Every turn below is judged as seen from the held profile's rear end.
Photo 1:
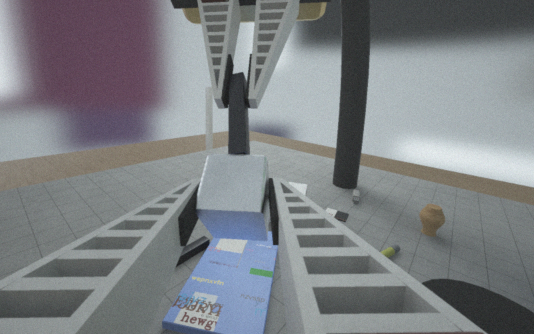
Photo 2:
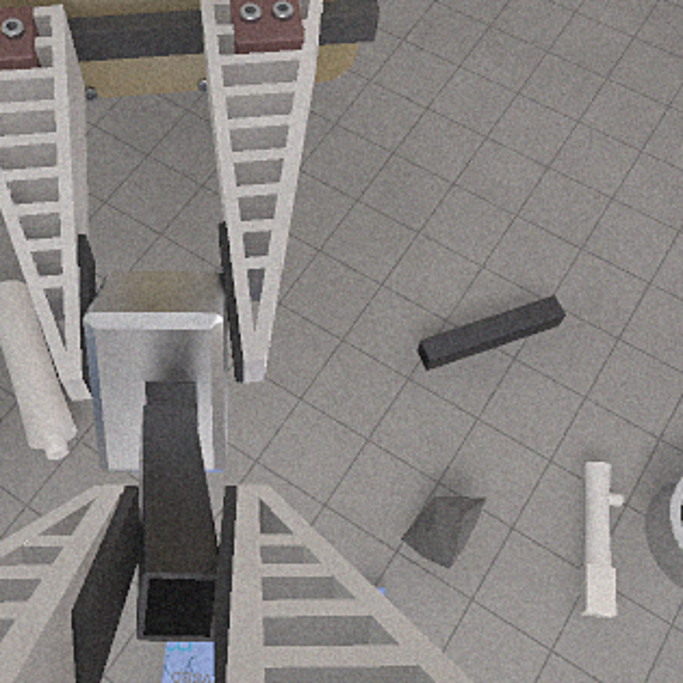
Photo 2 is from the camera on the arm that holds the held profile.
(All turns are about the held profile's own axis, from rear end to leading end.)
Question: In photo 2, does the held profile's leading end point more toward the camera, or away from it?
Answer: away
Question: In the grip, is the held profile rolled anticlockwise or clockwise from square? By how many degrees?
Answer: clockwise, 7.6°
